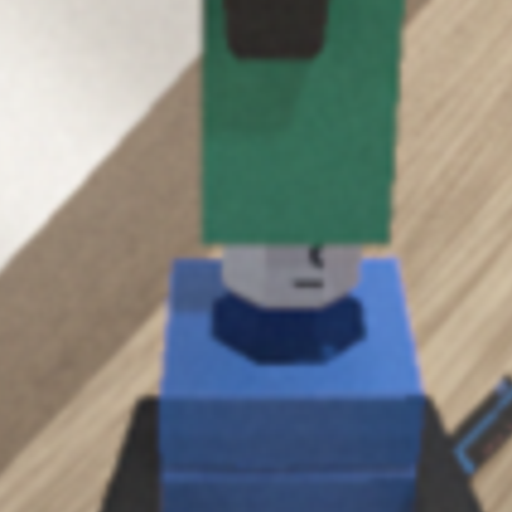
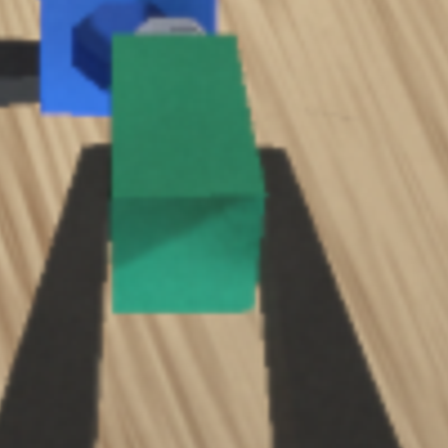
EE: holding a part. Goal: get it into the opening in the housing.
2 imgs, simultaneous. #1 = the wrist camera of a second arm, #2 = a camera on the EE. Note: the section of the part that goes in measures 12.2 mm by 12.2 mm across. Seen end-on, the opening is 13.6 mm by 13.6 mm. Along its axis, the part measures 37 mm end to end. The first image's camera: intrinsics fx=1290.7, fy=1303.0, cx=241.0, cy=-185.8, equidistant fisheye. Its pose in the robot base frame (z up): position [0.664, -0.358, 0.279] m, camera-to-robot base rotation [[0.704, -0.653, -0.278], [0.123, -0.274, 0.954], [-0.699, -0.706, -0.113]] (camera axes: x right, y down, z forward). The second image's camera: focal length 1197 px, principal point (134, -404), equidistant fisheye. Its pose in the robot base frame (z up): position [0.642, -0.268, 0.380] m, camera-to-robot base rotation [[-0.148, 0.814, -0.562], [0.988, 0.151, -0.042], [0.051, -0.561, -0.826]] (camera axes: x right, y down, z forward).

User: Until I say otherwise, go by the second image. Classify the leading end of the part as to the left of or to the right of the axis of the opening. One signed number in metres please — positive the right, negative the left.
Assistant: 0.0050
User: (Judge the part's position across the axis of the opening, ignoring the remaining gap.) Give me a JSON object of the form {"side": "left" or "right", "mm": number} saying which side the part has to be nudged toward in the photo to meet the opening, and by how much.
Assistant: {"side": "left", "mm": 5.0}
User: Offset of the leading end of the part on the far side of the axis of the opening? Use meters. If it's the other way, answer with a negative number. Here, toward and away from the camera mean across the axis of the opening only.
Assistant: 0.0005
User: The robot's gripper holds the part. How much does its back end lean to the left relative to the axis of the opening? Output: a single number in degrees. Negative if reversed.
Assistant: -2
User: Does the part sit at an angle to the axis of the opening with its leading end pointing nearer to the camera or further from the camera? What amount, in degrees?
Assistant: 0 degrees
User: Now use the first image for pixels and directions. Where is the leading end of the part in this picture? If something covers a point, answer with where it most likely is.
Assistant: (290, 273)
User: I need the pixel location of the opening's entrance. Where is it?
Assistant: (288, 320)
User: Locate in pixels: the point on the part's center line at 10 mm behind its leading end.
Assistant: (293, 176)
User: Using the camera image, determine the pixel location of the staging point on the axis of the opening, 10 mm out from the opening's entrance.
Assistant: (290, 223)
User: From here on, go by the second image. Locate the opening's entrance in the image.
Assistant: (127, 48)
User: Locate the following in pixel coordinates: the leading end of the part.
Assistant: (168, 58)
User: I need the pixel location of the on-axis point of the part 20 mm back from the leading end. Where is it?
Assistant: (177, 157)
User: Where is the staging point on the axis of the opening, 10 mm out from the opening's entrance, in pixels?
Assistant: (126, 93)
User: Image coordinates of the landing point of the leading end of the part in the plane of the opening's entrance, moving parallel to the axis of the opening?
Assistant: (168, 51)
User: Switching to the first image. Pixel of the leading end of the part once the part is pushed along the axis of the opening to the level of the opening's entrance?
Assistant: (290, 288)
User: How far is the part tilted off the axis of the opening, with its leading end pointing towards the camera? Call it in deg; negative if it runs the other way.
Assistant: 2
